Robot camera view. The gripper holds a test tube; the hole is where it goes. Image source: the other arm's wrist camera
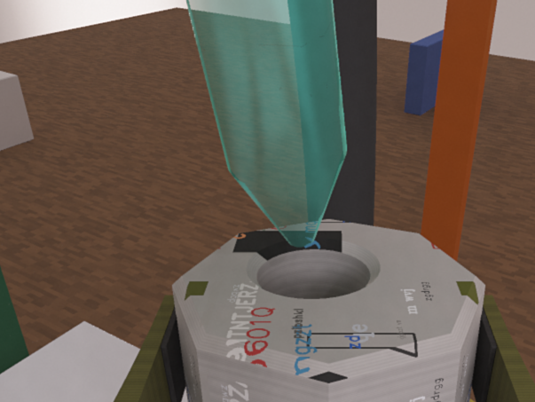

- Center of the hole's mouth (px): (313,265)
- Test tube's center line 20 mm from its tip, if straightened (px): (299,143)
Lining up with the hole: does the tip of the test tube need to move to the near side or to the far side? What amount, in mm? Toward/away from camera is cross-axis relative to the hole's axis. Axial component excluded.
2.9 mm to the near side
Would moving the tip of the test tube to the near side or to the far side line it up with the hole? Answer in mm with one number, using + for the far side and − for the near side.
-2.9
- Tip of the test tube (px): (301,238)
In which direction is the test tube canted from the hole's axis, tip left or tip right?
Right
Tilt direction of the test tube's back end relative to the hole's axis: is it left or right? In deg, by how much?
6.6° left
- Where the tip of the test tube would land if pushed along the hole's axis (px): (301,259)
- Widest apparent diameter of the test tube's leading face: 27 px
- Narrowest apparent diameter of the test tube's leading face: 17 px
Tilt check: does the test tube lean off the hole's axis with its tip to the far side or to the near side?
Far side
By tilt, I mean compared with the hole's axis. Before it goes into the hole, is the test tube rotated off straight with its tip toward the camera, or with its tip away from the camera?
It's rotated with its tip away from the camera.
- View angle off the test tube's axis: 52.1°
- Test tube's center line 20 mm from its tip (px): (286,154)
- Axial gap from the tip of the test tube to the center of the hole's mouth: 4.8 mm
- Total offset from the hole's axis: 3.8 mm
